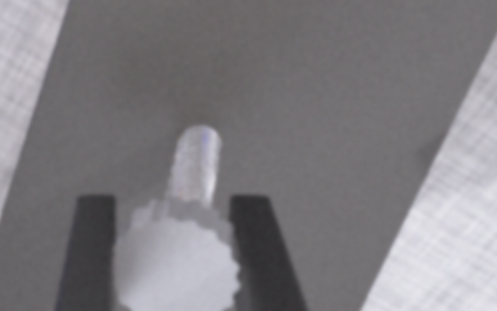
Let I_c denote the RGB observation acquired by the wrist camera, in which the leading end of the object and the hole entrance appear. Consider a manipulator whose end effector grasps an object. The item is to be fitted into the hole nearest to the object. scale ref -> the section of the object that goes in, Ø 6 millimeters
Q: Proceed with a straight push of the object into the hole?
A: Not yet. Swing the object's back end 5° right and 2° towards the camera, pivoting on its tip. Shift the object 1.1 mm away from the camera. Then slide it straight in.
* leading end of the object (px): (199, 143)
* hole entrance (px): (199, 145)
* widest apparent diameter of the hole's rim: 43 px
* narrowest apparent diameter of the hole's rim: 40 px
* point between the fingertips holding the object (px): (172, 218)
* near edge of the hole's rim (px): (199, 125)
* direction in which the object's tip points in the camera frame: [0.15, -0.36, 0.92]
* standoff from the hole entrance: 1.6 mm
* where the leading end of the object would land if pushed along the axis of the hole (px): (199, 139)
